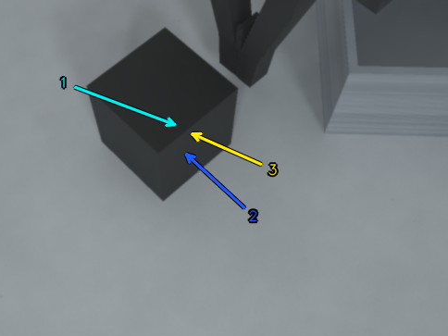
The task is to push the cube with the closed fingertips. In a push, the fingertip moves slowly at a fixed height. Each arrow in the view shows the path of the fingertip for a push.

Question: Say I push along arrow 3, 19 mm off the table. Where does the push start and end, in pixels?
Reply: From (260, 164) to (192, 134)

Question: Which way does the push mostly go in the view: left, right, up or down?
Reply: left

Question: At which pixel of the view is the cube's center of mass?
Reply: (164, 117)

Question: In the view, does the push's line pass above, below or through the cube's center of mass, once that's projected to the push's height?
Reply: Through it

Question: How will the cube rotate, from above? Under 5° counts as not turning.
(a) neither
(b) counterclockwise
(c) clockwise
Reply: a
